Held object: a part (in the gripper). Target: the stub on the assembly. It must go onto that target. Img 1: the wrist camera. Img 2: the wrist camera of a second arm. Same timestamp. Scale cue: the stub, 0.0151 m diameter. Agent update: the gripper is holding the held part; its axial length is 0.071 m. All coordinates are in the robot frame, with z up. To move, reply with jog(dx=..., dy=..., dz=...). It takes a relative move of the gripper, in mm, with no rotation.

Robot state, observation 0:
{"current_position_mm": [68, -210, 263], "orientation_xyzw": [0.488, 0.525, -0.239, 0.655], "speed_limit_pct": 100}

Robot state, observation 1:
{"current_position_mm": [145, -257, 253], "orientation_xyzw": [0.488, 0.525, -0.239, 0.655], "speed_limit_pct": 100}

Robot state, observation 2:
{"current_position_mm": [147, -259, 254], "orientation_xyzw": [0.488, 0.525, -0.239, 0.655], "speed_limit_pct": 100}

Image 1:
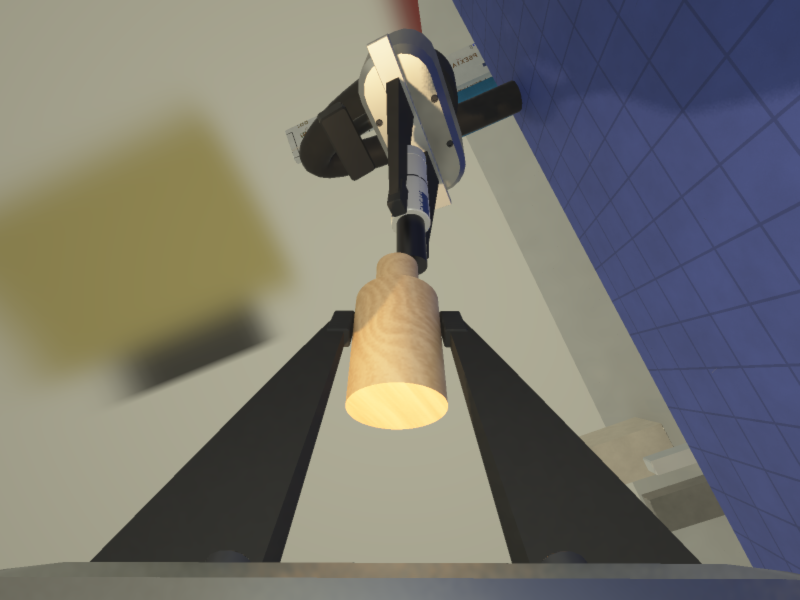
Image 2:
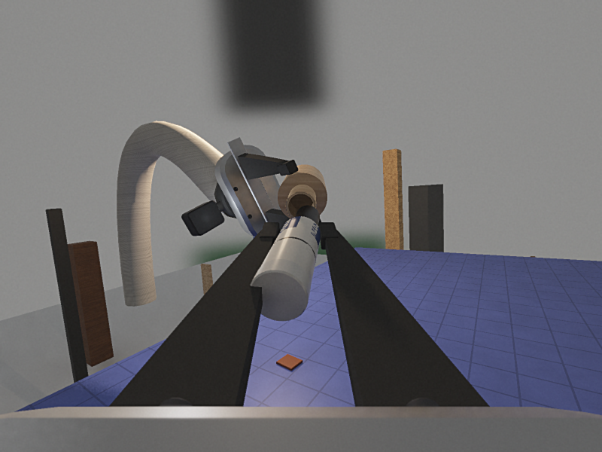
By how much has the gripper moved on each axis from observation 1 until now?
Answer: [2, -2, 1]
